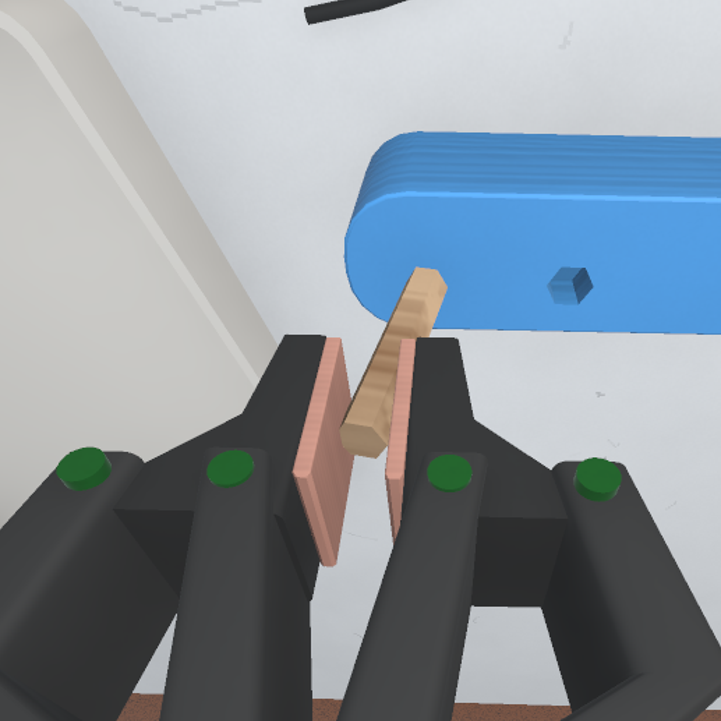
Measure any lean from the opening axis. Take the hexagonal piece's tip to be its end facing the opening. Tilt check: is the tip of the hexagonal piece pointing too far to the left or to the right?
right

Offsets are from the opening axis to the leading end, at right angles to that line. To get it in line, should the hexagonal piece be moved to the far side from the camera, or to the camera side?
To the far side from the camera, 5.9 mm.

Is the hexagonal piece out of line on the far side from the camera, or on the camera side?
On the camera side, 5.9 mm.

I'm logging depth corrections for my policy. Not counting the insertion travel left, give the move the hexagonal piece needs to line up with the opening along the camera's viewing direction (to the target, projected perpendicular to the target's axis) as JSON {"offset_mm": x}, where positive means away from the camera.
{"offset_mm": 5.9}

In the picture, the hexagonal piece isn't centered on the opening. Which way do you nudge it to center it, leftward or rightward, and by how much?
Rightward, 25.6 mm

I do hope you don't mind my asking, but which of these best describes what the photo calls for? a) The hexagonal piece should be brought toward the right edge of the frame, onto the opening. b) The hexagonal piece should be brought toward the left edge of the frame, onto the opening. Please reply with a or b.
a

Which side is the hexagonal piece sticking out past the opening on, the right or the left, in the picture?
left

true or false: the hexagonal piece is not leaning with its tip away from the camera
true

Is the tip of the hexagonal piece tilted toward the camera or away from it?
toward

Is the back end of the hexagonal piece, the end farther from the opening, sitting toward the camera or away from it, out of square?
Away from it
